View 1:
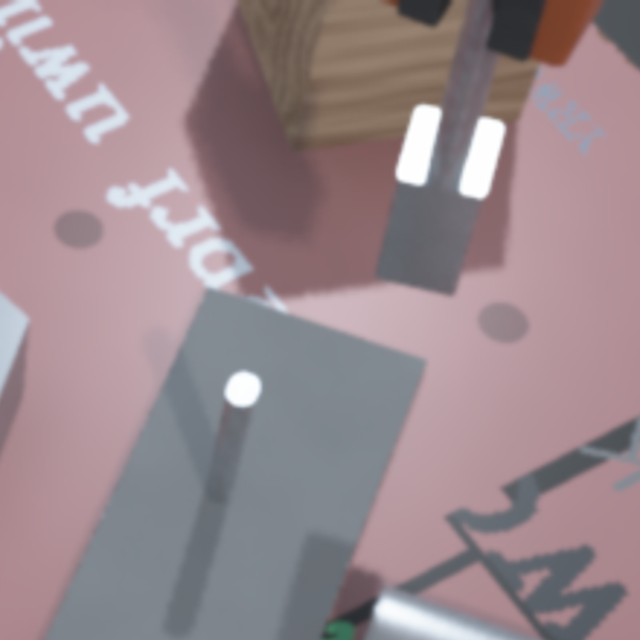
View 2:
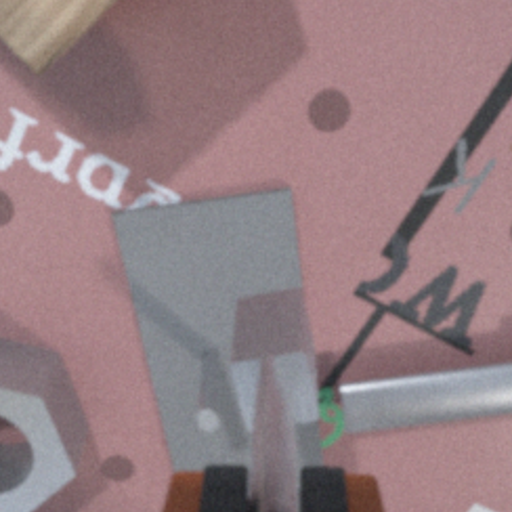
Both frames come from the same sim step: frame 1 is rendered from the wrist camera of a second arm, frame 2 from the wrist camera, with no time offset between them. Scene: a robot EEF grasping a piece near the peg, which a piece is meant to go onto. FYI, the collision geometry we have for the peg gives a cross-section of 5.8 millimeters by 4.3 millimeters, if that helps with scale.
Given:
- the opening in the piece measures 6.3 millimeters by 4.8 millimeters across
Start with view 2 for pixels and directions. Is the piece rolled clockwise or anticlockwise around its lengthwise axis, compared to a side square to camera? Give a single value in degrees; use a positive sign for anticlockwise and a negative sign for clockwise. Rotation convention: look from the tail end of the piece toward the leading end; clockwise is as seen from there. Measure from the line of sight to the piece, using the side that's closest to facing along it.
12

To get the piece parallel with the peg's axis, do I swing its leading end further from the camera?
yes

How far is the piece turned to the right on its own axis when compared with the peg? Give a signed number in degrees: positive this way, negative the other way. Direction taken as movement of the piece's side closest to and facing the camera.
-5

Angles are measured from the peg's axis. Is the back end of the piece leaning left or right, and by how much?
Left, 2°

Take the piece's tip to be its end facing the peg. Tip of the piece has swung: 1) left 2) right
2

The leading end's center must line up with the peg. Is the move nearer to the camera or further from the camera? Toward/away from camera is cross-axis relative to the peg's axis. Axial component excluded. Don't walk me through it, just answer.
further

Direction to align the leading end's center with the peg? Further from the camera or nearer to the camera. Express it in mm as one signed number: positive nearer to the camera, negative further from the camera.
-29

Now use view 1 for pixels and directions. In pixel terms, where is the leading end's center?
(423, 254)

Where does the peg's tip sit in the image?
(243, 389)

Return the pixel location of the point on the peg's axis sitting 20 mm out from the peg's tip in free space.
(264, 303)

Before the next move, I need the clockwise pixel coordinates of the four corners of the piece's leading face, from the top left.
(392, 210), (472, 228), (454, 298), (372, 279)

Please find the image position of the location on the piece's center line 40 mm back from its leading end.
(477, 52)

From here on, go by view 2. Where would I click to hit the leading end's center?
(276, 324)

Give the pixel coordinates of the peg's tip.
(207, 420)

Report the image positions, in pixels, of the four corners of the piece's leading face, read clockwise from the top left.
(235, 297), (301, 285), (315, 349), (252, 360)

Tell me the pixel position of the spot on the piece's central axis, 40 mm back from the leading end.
(274, 466)

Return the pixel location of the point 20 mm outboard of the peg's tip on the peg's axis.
(203, 480)

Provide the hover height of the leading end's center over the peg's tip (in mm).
10 mm

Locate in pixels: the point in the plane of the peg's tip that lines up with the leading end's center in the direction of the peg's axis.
(274, 298)

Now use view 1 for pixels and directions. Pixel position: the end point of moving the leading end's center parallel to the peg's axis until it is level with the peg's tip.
(407, 299)

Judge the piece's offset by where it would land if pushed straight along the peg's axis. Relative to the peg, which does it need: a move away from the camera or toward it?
toward

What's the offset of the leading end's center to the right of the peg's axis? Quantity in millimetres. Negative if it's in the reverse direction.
20

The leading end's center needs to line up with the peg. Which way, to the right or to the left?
left
